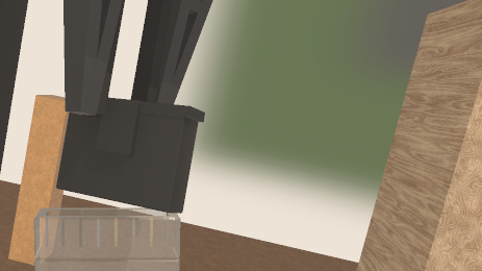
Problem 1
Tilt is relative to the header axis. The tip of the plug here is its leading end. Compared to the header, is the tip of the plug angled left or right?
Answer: Left.
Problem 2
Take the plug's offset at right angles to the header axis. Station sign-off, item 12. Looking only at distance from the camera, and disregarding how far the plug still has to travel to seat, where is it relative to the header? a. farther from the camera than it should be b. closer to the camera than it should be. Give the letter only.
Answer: b
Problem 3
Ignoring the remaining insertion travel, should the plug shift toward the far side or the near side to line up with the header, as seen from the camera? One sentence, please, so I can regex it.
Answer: It should shift toward the far side.
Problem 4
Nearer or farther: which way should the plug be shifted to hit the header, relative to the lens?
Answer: Farther
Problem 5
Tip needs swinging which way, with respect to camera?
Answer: Away from the camera.
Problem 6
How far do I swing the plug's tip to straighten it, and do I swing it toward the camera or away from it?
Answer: 6.7°, away from the camera
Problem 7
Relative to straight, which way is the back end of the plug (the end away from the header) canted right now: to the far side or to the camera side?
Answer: Far side
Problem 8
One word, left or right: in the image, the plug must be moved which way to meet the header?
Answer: left
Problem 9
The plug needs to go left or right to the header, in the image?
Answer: Left
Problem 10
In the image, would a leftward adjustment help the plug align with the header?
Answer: Yes
